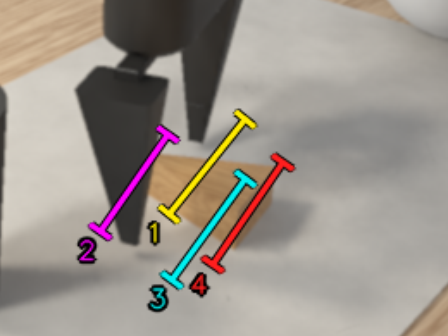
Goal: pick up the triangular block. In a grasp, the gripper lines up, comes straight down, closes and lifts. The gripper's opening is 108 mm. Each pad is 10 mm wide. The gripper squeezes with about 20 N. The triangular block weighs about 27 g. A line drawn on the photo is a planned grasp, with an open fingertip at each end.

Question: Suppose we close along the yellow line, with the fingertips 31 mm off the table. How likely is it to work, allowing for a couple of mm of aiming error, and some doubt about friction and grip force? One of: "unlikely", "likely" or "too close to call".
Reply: unlikely
